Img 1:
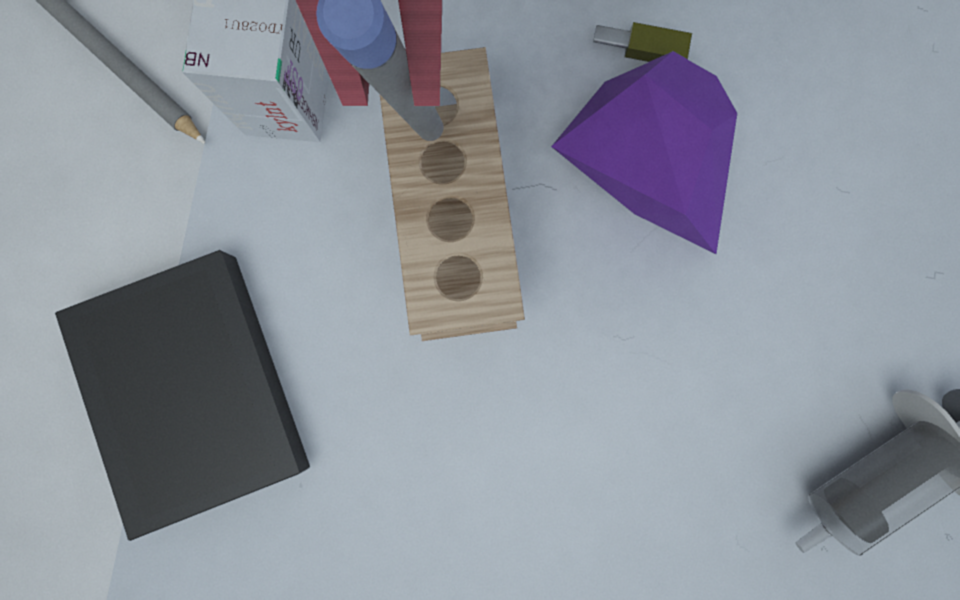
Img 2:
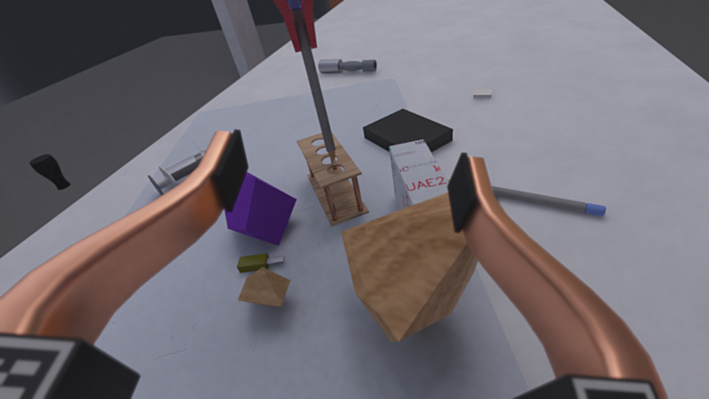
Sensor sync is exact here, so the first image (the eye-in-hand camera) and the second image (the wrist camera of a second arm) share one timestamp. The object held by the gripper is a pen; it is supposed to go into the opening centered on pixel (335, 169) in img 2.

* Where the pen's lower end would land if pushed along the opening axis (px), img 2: (334, 163)
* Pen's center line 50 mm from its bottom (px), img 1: (416, 108)
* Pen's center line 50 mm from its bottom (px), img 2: (319, 103)
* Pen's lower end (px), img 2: (334, 163)
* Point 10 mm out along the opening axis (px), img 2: (333, 158)
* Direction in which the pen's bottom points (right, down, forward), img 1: [0.00, -0.15, 0.99]
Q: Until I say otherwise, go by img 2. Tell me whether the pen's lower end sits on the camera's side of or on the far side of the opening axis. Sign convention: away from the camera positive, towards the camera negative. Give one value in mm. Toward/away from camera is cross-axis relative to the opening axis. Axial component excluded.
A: +8.9
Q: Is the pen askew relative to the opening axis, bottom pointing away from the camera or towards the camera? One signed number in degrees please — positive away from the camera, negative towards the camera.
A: -14.7
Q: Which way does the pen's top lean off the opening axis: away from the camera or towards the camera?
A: Away
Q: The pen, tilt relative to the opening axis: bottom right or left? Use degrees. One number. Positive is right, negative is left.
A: +0.4
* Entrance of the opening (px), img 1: (435, 104)
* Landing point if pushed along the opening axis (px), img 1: (433, 132)
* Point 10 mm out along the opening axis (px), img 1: (432, 90)
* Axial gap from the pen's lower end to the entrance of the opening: 0.2 mm
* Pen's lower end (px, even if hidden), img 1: (433, 131)
